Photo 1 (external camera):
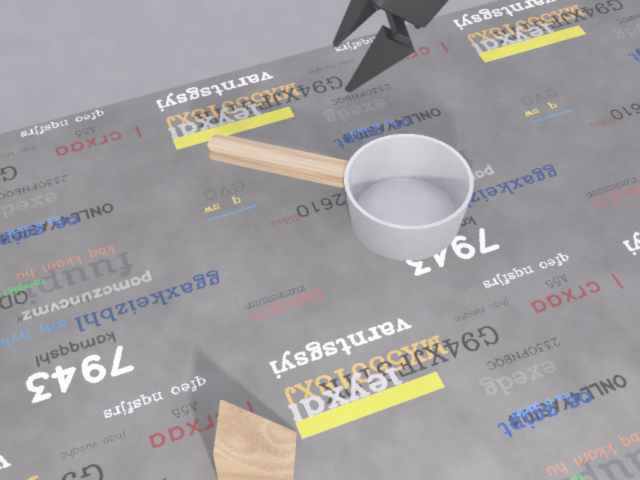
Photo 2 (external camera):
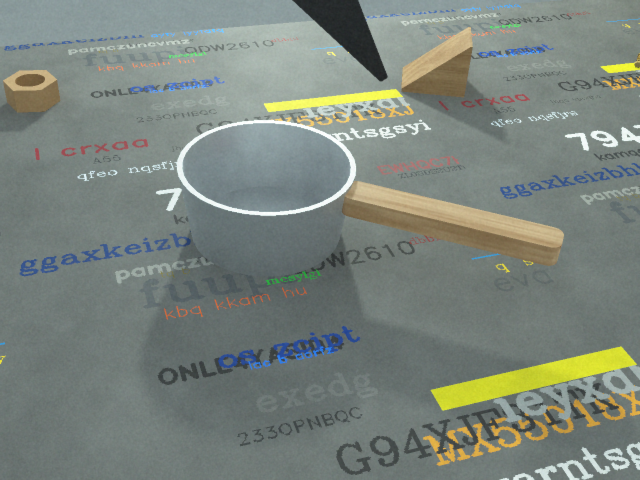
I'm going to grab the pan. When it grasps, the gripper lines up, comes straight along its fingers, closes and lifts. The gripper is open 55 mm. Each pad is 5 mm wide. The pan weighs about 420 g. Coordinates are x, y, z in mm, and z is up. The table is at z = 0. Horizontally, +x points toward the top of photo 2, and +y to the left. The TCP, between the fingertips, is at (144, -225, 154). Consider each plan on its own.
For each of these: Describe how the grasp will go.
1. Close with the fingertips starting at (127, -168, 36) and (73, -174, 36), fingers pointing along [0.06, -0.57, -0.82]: A finger hits the pan on the way in.
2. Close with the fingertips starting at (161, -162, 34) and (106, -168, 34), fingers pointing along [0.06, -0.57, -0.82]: It swings in the fingers, since they grip too far from its center of mass.
